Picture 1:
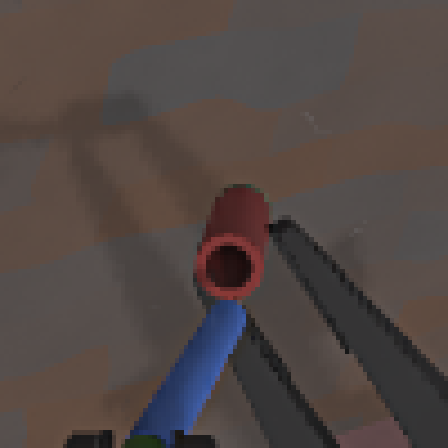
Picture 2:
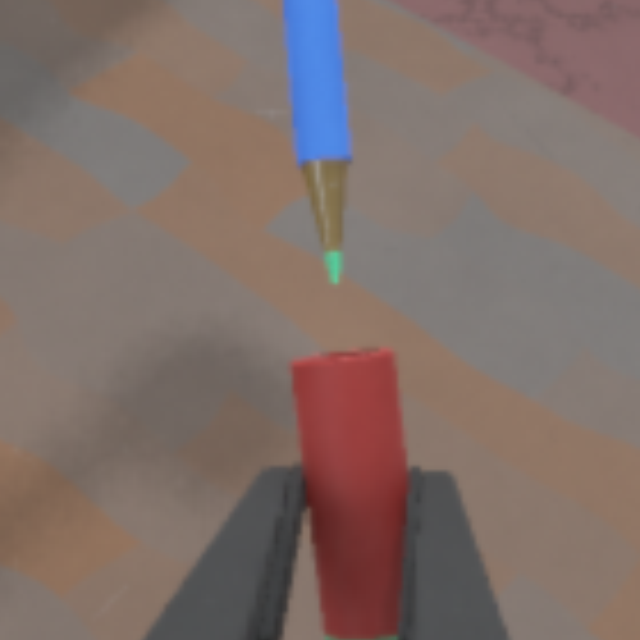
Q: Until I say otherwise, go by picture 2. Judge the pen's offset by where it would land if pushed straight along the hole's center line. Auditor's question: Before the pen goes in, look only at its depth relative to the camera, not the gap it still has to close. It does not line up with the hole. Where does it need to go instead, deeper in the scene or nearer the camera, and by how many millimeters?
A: Deeper in the scene, 4.7 mm
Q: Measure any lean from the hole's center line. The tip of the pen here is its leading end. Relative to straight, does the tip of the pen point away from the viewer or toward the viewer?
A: toward
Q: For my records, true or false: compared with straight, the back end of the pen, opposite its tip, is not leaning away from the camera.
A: False
